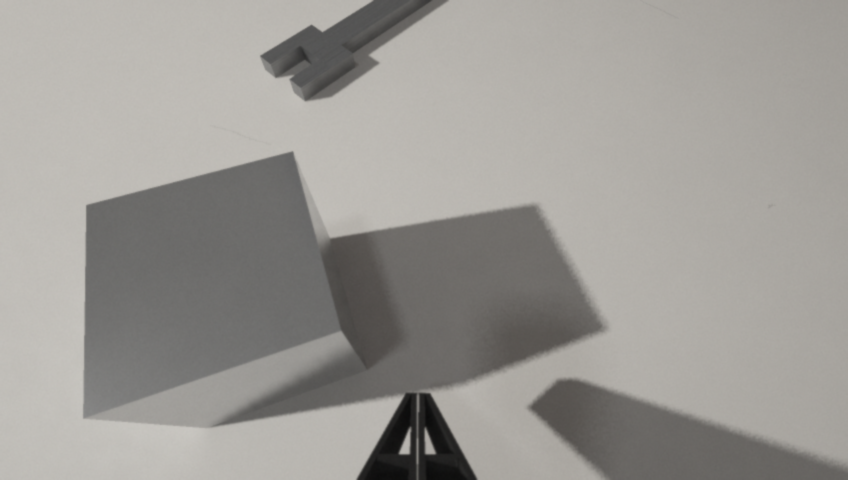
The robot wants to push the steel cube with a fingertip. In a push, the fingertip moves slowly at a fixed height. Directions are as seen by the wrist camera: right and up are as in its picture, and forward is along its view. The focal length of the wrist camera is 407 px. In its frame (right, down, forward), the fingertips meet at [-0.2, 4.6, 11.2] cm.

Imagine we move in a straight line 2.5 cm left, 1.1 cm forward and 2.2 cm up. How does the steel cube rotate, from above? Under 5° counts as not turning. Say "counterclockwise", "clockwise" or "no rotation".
counterclockwise

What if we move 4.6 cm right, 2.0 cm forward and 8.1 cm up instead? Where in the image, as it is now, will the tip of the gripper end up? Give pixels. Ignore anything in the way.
[558, 133]
